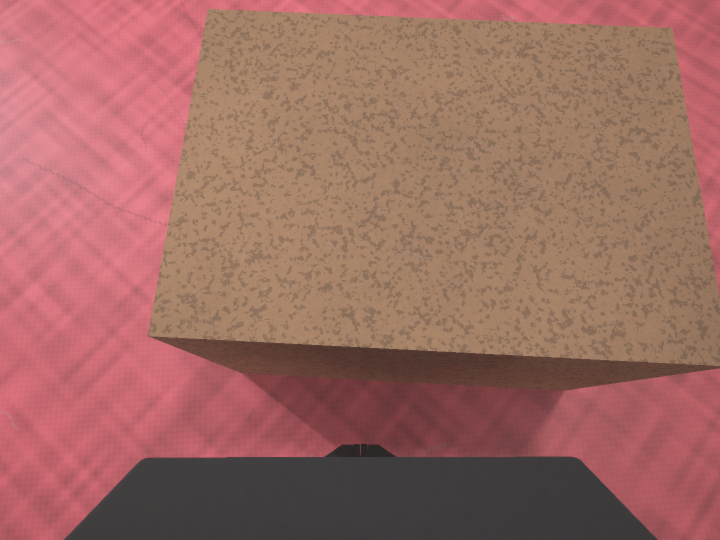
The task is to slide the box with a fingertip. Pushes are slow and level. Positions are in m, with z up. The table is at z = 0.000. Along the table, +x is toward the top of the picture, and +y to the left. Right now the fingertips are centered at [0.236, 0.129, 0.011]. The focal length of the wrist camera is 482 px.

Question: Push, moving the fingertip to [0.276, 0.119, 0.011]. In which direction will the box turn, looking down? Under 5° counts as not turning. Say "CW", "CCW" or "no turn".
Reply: no turn

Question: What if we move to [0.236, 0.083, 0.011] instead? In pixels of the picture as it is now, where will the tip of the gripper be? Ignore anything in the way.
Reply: [513, 454]

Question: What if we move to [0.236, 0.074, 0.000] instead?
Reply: [531, 452]

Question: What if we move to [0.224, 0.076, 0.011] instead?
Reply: [540, 497]

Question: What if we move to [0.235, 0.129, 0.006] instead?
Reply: [360, 458]
